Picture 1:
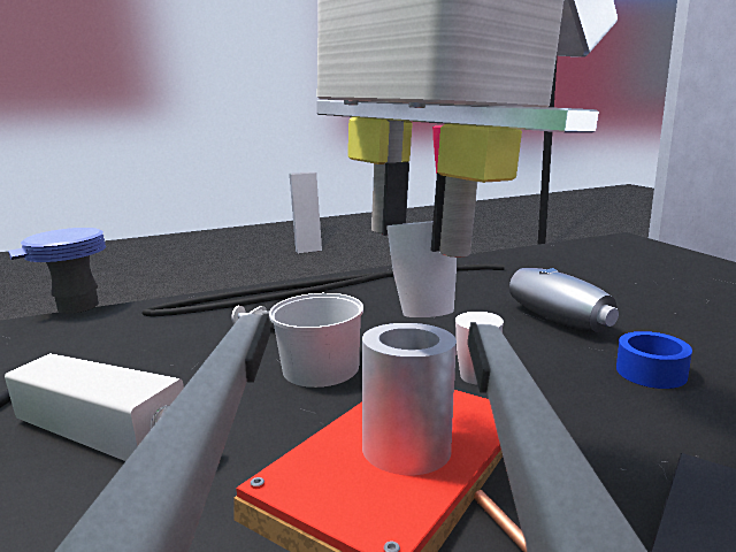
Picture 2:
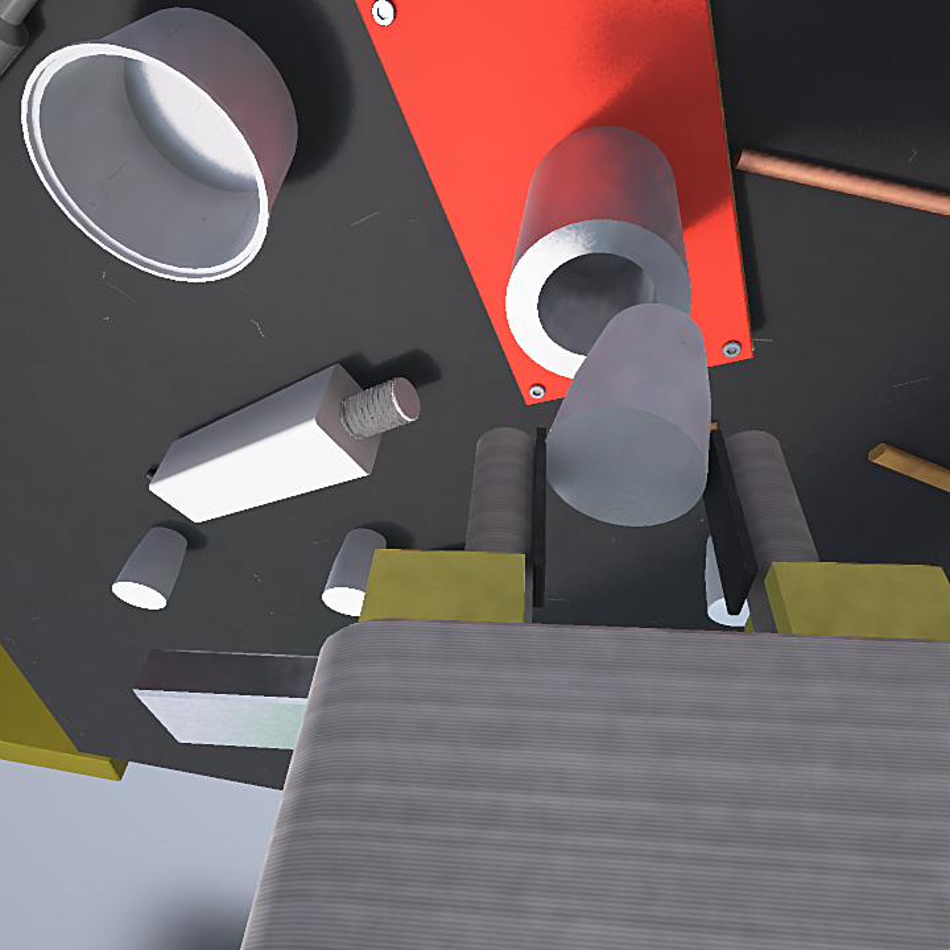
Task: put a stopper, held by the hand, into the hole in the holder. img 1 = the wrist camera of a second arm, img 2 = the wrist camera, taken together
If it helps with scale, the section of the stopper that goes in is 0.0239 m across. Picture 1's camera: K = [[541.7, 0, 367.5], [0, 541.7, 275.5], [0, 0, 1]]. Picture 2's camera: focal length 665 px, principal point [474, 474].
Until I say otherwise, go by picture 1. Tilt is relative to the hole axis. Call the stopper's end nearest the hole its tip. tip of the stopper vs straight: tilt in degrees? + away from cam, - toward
-8°
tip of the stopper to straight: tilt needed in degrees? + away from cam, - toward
+8°
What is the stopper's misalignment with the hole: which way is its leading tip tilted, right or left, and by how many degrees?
Right, 6 degrees
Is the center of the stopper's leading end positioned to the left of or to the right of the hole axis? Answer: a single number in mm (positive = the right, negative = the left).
7.2
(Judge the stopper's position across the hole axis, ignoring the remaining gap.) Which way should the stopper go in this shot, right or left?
It should go left.
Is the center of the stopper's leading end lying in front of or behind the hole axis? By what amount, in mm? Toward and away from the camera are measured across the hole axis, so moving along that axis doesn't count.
In front, 7.7 mm
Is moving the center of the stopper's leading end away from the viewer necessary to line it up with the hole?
Yes
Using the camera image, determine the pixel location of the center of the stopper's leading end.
[428, 312]
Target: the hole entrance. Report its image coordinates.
[409, 338]
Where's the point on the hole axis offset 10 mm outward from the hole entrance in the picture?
[409, 314]
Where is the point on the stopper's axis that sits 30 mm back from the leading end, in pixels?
[421, 233]
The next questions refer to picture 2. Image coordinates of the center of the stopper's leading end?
[651, 348]
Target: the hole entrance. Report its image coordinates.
[596, 307]
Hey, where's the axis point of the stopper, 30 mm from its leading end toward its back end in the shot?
[625, 454]
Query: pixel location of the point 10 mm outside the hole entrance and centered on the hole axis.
[595, 335]
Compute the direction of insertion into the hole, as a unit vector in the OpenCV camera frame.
[0.15, -0.71, 0.69]
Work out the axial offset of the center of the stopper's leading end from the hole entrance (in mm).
13.7 mm
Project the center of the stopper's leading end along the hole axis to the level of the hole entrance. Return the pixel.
[649, 309]
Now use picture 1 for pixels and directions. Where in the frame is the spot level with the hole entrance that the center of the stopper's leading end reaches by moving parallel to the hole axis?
[427, 346]
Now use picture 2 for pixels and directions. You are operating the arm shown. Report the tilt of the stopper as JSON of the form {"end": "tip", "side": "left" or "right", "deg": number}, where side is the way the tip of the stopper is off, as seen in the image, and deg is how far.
{"end": "tip", "side": "right", "deg": 10}
